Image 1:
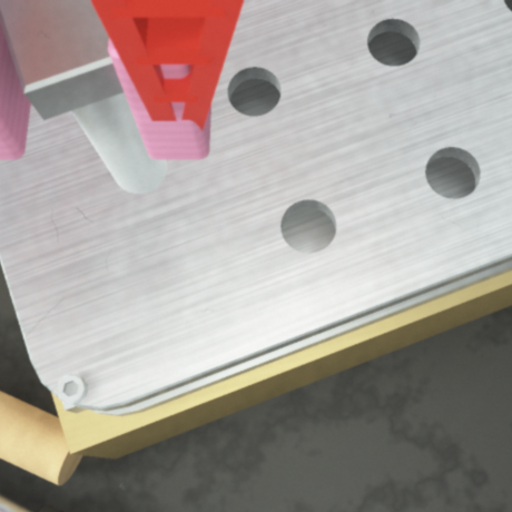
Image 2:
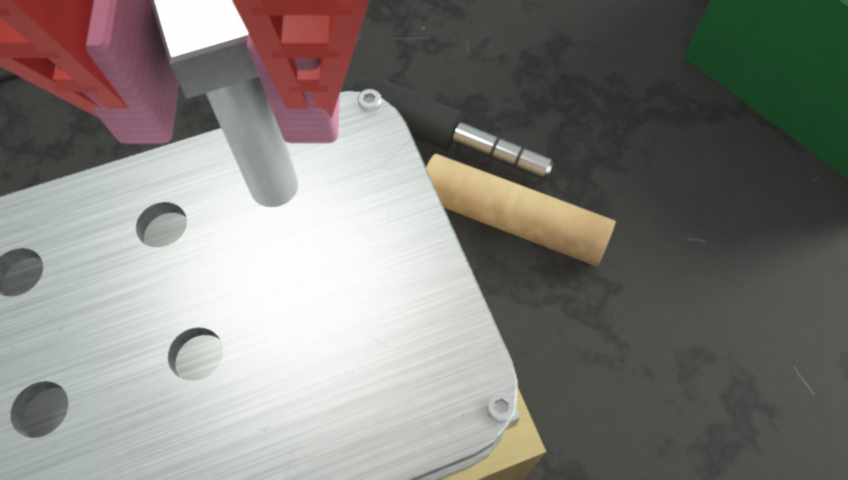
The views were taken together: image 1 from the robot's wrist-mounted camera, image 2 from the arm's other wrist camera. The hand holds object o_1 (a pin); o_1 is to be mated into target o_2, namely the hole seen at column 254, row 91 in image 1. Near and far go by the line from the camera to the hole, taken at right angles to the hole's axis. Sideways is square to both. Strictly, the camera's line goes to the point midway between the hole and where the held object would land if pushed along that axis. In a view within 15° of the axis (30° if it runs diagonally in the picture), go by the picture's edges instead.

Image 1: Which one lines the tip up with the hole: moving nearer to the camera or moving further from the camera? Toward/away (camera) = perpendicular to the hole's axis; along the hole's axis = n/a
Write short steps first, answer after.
Image 1: tip at (140, 168), hole at (254, 91)
Image 2: tip at (273, 185), hole at (195, 353)
Let g be the gap along the axis, d the offset away from image 1's camera, and s the offset to the right in image 1
s ≈ -22.5 mm
In image 1 it looks -9.4 mm out along the axis: 0.44 g + 0.89 d + 0.14 s = -9.4
In image 2 it looks 12.4 mm out along the axis: 0.4 g - 0.8 d + 0.45 s = 12.4
Solving: g = 21.3 mm, d = -17.5 mm
Answer: further
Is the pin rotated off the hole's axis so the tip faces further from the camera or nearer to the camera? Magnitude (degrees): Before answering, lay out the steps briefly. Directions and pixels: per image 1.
If it were straight, the pin would be seen about 23° from end-on
It's seen about 23° from end-on
Its top leans 23 - 23 = 0°
Answer: 0 deg
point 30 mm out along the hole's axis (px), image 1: (242, 4)
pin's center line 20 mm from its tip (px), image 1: (111, 115)
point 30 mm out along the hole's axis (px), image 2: (139, 294)
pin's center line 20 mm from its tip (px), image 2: (249, 119)
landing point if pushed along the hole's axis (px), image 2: (293, 238)
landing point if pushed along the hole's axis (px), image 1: (162, 209)
